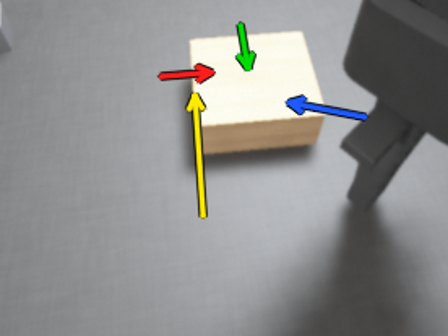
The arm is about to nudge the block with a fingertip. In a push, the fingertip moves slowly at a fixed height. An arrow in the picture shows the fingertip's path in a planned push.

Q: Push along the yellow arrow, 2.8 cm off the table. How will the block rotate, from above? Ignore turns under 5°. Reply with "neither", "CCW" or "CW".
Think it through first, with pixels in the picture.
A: The push goes from (203, 215) to (195, 95).
In the picture, it goes mostly up.
The center of mass is at (252, 90). Projected to the push's height, it's at (253, 79).
The push's line passes left of the center of mass.
Pushing up, left of the center of mass, turns it clockwise.
Answer: CW
